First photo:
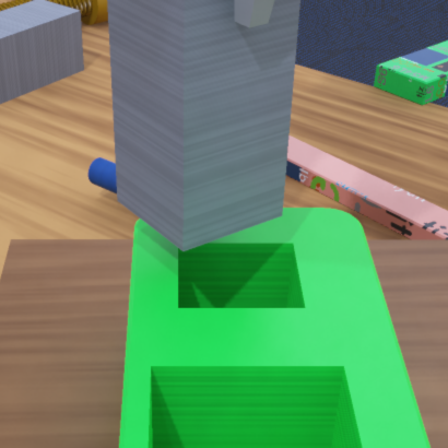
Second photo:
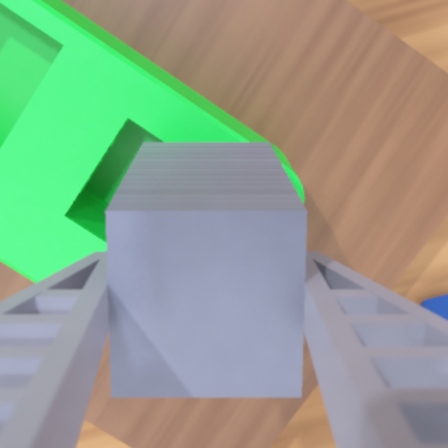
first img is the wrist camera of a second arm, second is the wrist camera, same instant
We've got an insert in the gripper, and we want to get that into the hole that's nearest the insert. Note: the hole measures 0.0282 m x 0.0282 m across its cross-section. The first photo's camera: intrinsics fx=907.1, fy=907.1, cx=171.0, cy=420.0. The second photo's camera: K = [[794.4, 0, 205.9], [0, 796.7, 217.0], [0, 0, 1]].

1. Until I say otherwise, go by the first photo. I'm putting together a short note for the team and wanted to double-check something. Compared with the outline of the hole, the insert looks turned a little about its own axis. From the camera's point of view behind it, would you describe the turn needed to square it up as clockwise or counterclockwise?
Clockwise
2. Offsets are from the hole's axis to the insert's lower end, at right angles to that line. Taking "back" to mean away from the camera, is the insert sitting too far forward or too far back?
too far back
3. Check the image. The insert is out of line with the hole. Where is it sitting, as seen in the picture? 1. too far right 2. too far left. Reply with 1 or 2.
2
